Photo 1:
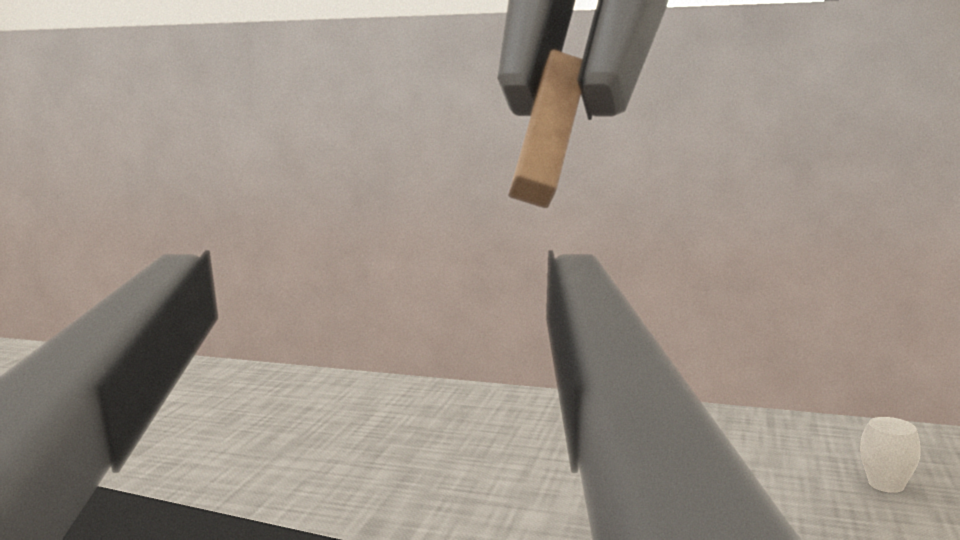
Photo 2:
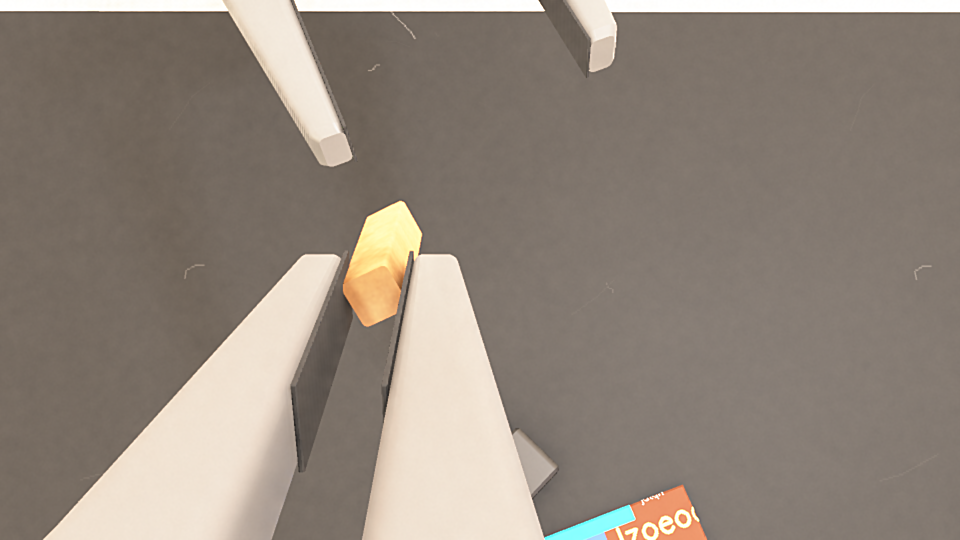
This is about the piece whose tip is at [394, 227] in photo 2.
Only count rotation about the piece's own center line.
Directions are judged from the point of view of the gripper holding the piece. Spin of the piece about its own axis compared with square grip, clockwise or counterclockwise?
Counterclockwise
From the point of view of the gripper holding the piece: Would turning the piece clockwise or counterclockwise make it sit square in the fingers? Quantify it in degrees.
Clockwise, 27°
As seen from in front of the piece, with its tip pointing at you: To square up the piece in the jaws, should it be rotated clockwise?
No
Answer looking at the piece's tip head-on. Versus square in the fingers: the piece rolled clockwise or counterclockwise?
Clockwise
